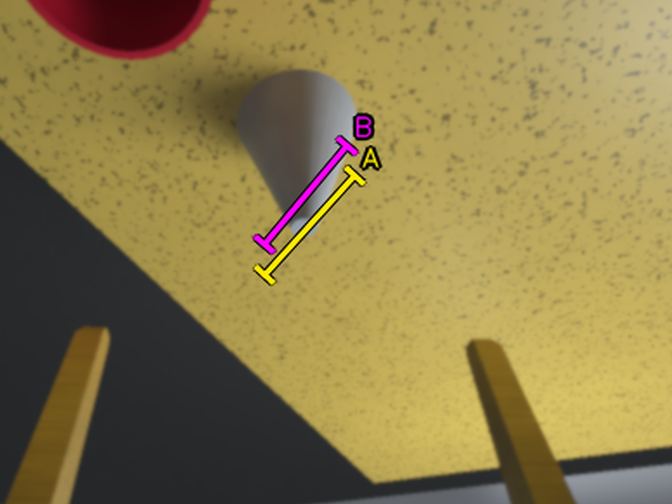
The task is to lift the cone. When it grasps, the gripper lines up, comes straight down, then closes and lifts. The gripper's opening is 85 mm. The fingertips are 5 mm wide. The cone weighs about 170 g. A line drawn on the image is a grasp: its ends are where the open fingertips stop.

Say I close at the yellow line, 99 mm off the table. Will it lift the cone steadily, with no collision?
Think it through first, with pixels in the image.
Open fingertips: (264, 275) and (354, 175)
Way in: clear.
Between the pads: nothing. They close 4 mm short of it.
Answer: No.
